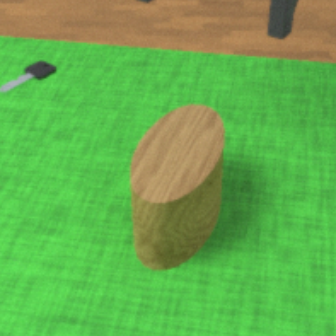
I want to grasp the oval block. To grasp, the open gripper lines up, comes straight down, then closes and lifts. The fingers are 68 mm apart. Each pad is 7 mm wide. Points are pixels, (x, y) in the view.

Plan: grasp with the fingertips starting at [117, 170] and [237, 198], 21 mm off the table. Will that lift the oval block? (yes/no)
yes
